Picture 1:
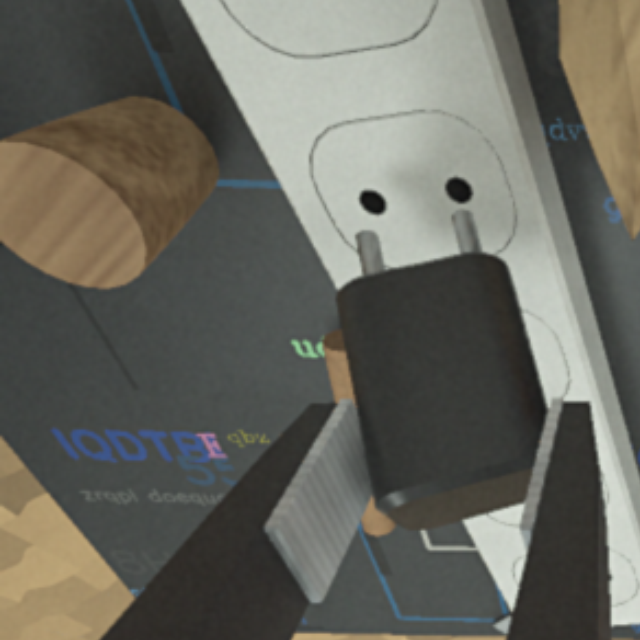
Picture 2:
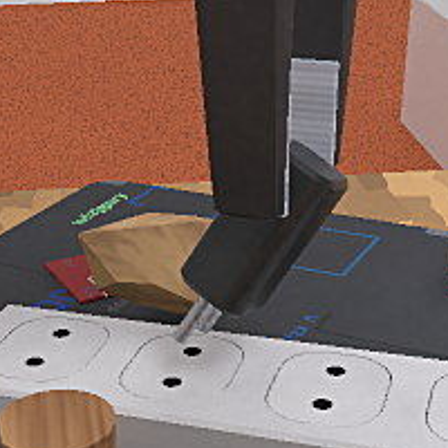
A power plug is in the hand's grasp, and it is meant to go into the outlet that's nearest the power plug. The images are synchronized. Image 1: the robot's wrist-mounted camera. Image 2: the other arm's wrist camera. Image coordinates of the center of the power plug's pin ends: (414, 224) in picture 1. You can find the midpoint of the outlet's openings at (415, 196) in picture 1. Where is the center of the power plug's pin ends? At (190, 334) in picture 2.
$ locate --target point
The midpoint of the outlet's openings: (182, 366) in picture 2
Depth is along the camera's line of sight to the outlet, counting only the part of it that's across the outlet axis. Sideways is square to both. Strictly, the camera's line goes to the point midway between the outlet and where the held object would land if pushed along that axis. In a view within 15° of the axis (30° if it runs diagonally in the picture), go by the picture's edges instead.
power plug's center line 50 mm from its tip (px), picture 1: (466, 448)
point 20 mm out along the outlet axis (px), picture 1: (384, 239)
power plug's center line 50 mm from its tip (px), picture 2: (290, 191)
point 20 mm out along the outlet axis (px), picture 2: (180, 305)
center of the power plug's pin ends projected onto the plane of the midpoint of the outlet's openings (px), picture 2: (191, 364)
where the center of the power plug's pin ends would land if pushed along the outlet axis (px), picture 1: (428, 204)
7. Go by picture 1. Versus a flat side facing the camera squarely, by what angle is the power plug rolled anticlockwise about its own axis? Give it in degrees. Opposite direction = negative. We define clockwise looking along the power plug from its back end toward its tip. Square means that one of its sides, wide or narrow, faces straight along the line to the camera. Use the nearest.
9
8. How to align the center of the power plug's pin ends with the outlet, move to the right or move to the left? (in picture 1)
left
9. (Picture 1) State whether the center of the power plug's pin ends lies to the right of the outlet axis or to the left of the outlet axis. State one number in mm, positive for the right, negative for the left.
3
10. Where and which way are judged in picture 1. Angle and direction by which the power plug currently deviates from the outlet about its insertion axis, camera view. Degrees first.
7° clockwise
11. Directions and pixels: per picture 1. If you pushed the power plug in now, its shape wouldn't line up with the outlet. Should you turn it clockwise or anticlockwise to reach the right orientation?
Turn it anticlockwise.
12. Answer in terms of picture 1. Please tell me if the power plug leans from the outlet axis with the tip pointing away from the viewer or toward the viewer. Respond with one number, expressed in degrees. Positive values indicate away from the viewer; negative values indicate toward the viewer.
-10
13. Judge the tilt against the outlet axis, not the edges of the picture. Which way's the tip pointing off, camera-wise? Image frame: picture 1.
Toward the camera.
